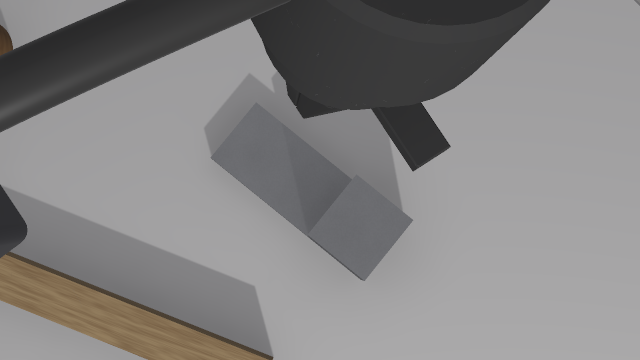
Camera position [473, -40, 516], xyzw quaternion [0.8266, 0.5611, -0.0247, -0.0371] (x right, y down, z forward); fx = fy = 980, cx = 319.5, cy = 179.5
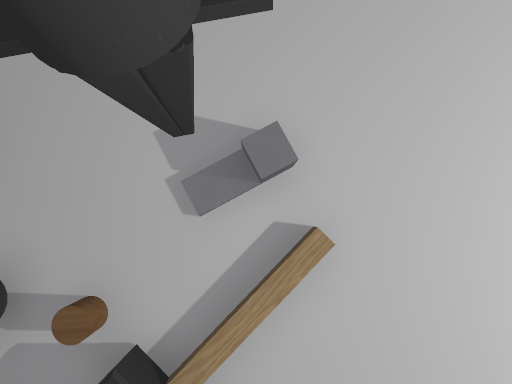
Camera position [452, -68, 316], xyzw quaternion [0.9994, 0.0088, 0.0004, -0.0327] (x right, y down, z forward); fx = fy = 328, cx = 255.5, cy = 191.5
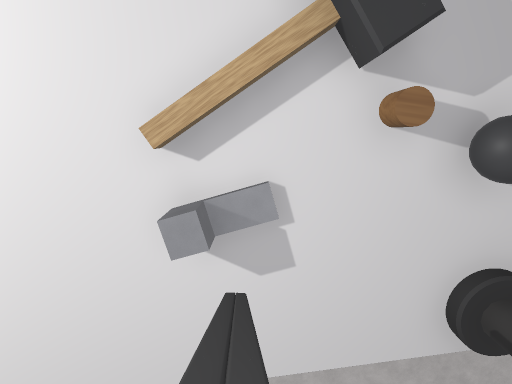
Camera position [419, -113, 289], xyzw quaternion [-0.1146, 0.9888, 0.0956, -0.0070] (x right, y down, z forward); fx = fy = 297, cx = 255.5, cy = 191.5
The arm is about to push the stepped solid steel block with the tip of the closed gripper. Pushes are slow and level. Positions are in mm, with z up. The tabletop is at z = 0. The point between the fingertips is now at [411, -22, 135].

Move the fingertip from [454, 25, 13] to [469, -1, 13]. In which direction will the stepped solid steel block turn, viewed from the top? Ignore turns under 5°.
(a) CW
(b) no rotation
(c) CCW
a
